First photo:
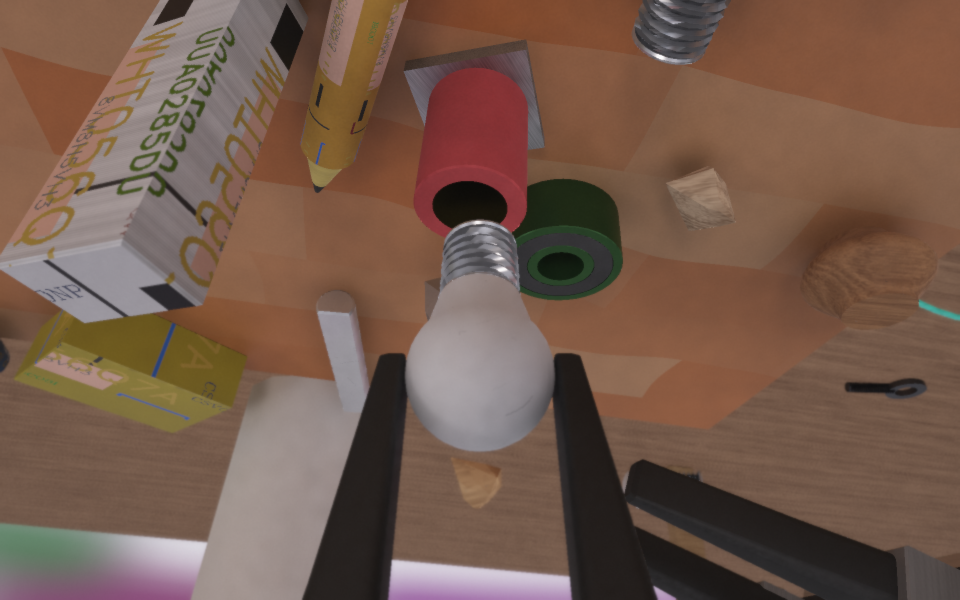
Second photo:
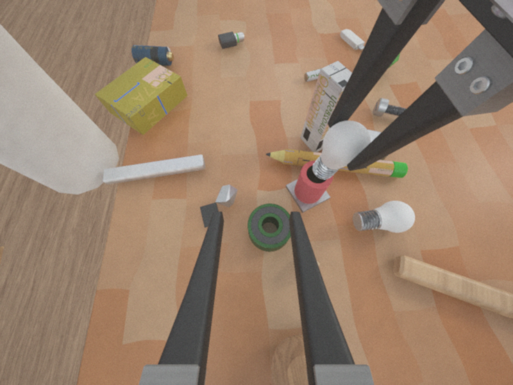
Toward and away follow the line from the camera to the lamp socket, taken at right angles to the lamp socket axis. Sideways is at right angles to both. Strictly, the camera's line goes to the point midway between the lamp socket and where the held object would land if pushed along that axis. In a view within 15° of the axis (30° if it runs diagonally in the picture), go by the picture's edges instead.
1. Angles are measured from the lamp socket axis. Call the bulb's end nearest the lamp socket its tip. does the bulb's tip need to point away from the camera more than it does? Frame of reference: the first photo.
no
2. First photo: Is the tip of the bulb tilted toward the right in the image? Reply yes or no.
no
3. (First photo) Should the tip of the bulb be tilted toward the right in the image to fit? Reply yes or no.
yes
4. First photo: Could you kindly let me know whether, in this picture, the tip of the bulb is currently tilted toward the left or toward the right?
The tip is tilted toward the left.
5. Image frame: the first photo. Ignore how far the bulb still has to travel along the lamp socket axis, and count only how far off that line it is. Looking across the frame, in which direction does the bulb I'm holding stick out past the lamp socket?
To the right.
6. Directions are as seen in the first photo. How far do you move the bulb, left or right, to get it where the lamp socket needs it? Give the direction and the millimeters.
3.0 mm left
